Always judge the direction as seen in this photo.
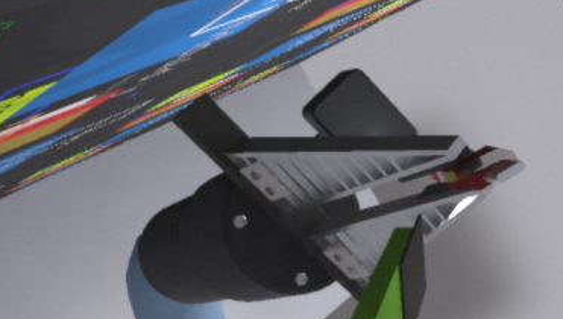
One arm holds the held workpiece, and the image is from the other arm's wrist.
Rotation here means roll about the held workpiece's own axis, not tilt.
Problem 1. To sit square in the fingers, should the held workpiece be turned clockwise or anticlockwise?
anticlockwise
